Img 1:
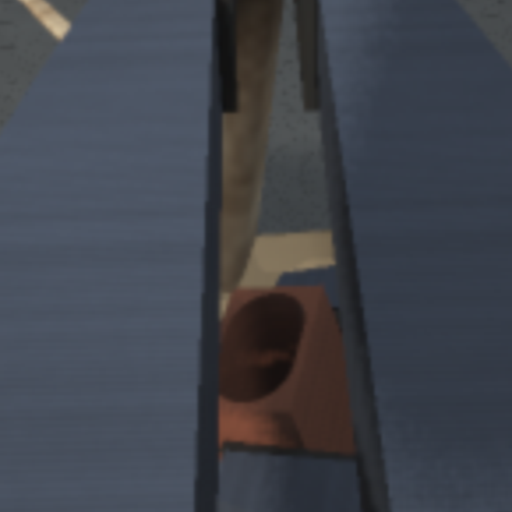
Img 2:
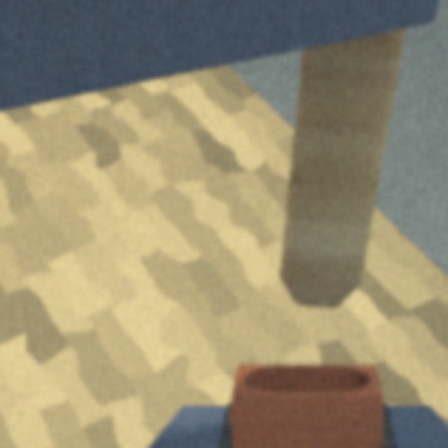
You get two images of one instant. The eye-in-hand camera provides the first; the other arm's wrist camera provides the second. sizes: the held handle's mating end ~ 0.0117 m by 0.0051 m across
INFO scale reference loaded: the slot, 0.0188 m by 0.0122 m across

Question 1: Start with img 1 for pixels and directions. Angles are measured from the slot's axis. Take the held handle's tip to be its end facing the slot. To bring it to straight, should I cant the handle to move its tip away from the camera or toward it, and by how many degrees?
Tip toward the camera, 7.7°
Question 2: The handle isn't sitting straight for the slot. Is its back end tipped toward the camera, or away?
Toward
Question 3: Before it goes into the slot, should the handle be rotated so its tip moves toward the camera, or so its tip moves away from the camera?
It should be rotated so its tip moves toward the camera.
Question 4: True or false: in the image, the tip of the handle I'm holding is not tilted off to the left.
False
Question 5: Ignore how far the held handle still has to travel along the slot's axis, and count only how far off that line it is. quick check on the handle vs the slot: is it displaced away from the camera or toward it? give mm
away from the camera, 2 mm
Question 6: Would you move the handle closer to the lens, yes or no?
Yes
